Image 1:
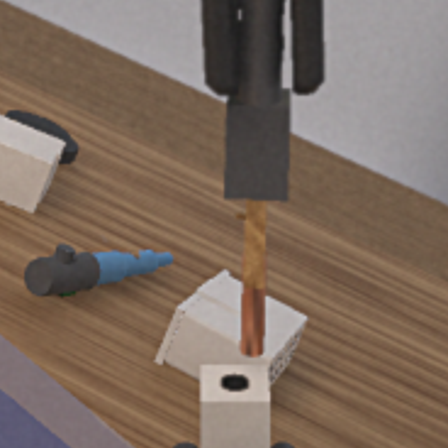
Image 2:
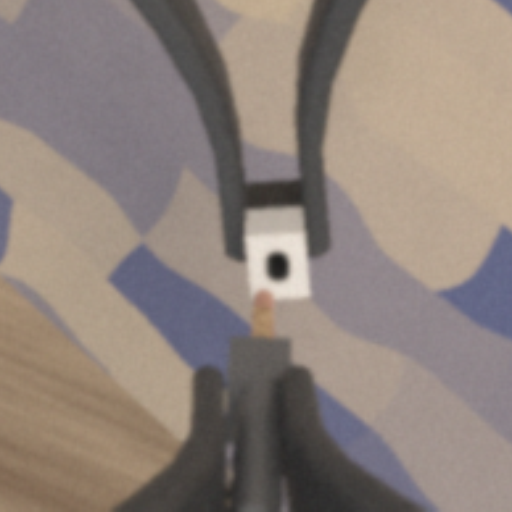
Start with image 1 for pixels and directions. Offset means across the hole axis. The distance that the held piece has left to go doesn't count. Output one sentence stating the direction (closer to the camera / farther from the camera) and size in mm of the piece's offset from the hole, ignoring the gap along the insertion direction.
The piece is 4.3 mm farther from the camera.
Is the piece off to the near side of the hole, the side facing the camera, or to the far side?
far
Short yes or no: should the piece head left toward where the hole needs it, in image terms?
Yes
